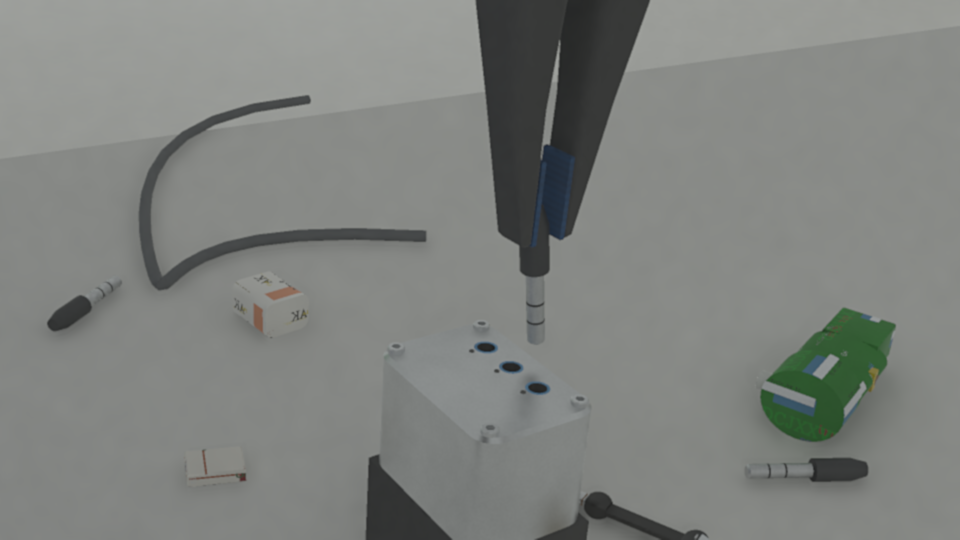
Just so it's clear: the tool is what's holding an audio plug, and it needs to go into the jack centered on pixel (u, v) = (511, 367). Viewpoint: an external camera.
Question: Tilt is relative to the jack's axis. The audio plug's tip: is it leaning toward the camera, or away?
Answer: away
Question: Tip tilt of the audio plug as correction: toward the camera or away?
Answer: As correction, the tip should be tilted 6.7° toward the camera.
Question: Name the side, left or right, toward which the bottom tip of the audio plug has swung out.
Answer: right
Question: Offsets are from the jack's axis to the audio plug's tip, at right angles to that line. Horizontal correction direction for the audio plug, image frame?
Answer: left
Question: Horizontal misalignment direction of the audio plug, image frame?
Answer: right
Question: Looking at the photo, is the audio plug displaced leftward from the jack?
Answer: No
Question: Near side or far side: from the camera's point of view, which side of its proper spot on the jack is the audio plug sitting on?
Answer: Far side
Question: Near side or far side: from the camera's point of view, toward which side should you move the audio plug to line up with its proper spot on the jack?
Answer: Near side
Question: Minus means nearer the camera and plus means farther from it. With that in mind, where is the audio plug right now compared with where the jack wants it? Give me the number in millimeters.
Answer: +7 mm
